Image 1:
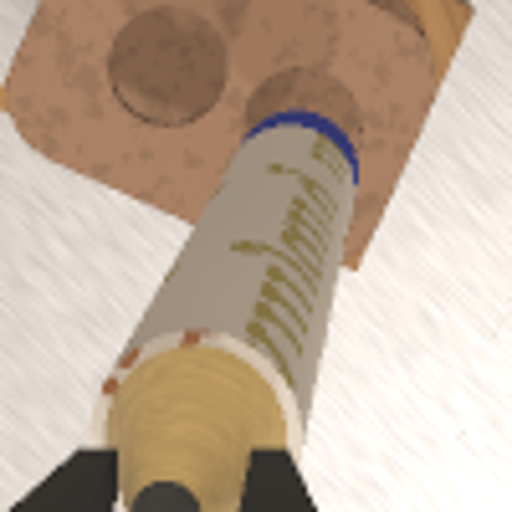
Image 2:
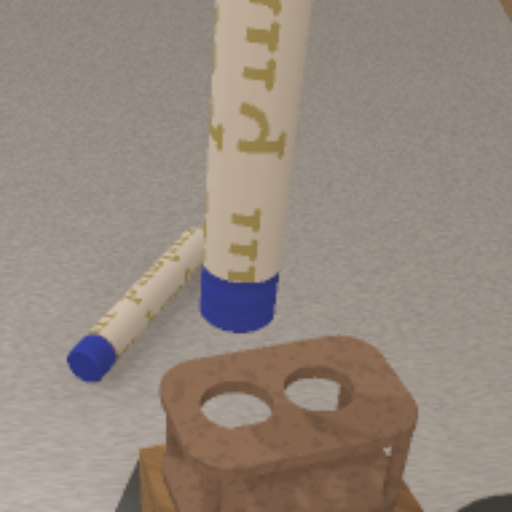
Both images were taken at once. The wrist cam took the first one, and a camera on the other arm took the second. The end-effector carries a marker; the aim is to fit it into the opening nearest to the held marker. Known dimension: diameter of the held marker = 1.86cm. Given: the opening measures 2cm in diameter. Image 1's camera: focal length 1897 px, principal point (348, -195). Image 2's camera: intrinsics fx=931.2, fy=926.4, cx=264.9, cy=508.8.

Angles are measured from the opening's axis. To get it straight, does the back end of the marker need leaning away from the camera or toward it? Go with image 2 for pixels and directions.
Toward the camera

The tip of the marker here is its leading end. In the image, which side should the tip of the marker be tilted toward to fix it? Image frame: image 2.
Right

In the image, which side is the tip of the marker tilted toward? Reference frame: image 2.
Left

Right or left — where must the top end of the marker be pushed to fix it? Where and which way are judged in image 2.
It must be pushed to the left.

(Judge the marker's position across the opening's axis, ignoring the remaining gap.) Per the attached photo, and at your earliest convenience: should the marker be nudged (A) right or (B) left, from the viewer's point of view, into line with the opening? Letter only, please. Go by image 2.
A

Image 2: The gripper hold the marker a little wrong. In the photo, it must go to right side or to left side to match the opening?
Right side
